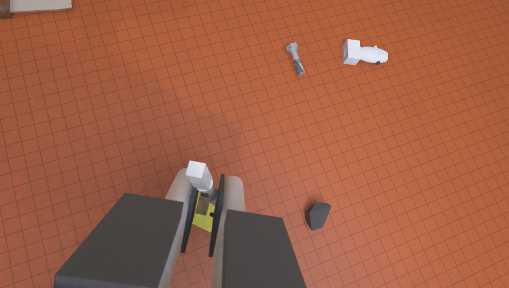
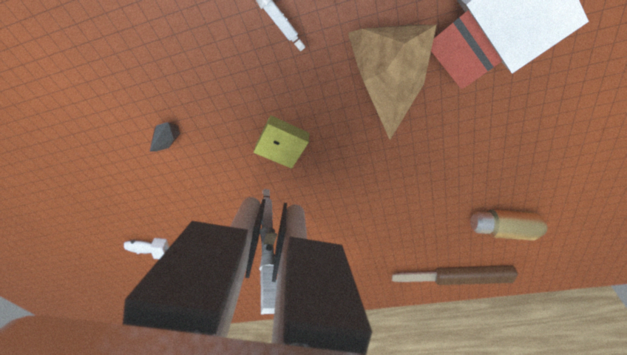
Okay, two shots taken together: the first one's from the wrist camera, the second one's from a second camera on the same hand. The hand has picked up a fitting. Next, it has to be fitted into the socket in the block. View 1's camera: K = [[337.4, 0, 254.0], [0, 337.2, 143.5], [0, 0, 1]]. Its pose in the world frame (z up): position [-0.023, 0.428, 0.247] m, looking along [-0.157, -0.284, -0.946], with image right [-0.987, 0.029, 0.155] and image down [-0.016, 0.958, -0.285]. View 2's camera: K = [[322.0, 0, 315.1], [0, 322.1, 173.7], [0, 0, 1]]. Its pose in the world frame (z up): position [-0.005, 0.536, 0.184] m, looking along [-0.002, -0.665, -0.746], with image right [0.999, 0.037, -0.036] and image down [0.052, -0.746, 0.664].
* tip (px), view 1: [216, 204]
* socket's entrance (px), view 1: [212, 214]
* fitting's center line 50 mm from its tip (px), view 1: [202, 181]
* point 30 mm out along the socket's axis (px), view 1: [214, 210]
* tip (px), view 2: [266, 190]
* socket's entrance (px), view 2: [276, 142]
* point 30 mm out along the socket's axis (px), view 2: [270, 172]
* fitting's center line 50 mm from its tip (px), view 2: [268, 271]
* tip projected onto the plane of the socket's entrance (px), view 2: [275, 145]
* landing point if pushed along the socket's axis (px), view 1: [213, 212]
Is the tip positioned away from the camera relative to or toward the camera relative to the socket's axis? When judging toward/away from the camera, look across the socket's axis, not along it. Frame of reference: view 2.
away
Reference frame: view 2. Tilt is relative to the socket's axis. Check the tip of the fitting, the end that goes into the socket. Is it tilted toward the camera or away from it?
Toward the camera
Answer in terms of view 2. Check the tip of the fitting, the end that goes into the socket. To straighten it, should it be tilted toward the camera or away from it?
Away from it
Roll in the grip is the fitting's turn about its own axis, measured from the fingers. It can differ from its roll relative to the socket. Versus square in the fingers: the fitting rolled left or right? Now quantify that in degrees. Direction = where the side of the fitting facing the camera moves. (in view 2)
Can't tell exactly from this view: somewhere between 11° left and 32° right. A closer look or another angle would help.
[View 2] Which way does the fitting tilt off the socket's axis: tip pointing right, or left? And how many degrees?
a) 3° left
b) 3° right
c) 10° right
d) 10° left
d
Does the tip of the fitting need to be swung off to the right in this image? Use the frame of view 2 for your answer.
Yes.
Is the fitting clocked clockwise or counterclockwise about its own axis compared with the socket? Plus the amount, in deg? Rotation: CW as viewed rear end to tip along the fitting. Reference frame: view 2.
Hard to tell from this view: somewhere between 10° clockwise and 33° counterclockwise. A closer look or another angle would help.
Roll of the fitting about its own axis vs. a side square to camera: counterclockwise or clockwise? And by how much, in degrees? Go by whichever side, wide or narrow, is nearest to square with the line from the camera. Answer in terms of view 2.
Hard to tell from this view: probably between 38° clockwise and 15° counterclockwise. I'd look again from closer, or from another side.
